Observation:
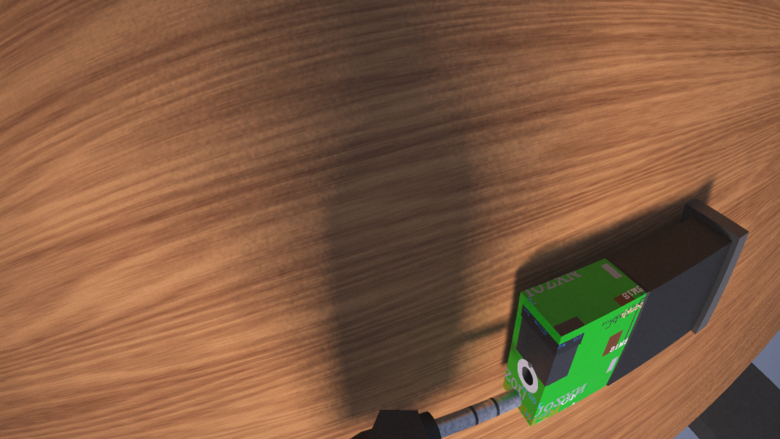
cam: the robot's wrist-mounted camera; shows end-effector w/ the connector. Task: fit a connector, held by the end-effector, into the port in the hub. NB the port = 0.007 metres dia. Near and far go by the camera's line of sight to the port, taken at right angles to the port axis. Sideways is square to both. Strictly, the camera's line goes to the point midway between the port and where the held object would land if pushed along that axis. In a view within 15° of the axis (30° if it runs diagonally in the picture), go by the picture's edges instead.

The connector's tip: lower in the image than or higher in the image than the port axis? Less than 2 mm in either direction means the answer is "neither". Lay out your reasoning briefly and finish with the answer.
Tip at (517, 396), port at (527, 376)
Gap along the axis ≈ 7.0 mm
Pushed straight in, it lands at (535, 388)
Its miss has a component of 14.6 px toward the bottom of the picture
Scale that way ≈ 2.92 px/mm
Offset = 14.6 / 2.92 = 5.0 mm
So: Lower

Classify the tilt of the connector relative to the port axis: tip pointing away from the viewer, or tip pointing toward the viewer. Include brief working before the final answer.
Tip at (517, 396)
30 mm back along its center line: (433, 430)
If it were straight, that would be at (431, 431)
The difference has a component of 1.5 px toward the viewer
At about 0.63 px/mm, that's 1.5 / 0.63 = 2.4 mm
Its tail end leans asin(2.4 / 30) = 5° that way, so its tip points away from the viewer
So: Away
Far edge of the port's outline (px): (523, 378)
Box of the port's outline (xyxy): [521, 366, 533, 385]
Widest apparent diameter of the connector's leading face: 13 px
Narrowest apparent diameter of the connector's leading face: 6 px
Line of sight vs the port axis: 64°
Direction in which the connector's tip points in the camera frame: [0.94, -0.18, 0.30]
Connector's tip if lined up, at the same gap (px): (509, 383)
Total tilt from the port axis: 5°
